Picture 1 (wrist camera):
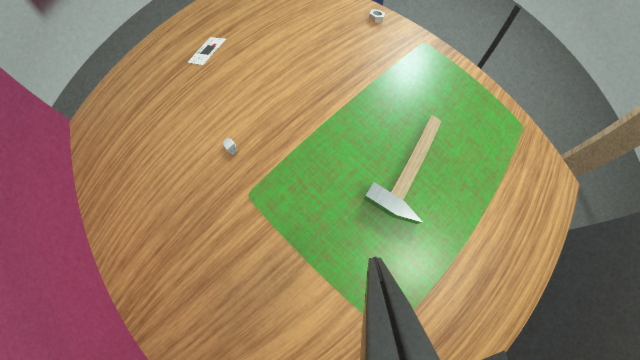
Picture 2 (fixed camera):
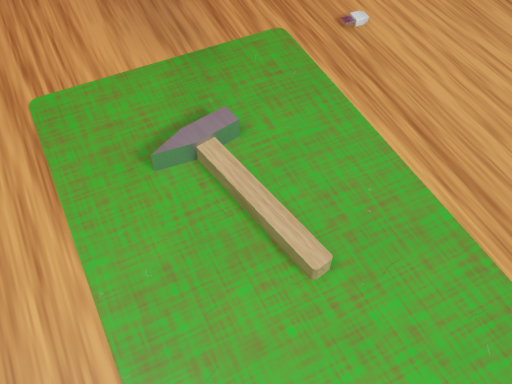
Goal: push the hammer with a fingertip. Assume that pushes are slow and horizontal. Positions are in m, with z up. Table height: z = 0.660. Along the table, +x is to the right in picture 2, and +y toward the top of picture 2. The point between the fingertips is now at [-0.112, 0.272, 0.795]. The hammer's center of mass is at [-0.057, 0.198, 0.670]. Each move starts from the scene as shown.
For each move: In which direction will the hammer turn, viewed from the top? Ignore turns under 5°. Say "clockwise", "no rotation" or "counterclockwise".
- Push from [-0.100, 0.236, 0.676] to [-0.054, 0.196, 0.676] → no rotation
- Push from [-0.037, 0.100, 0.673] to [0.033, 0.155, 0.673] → counterclockwise
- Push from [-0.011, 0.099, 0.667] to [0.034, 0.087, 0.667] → counterclockwise
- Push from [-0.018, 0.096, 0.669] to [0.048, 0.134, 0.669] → counterclockwise
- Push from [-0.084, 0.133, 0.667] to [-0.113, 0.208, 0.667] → clockwise
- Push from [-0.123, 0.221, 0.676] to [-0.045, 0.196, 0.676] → no rotation
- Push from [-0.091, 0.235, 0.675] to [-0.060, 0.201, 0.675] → no rotation
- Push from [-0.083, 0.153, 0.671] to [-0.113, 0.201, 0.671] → clockwise
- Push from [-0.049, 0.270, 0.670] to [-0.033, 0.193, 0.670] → clockwise
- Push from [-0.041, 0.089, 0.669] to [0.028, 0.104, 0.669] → counterclockwise
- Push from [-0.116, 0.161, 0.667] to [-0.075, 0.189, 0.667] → clockwise
